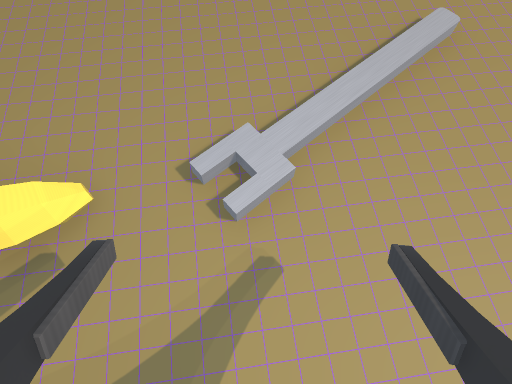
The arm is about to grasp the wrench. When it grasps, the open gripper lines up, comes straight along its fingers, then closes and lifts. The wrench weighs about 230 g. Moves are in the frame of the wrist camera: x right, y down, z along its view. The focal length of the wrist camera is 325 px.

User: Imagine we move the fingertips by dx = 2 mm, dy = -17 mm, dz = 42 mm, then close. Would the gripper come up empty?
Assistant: Yes.

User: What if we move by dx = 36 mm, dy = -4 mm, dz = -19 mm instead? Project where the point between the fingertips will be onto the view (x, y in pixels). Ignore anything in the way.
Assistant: (395, 246)

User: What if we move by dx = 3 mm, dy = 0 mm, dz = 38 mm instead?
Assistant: (260, 234)
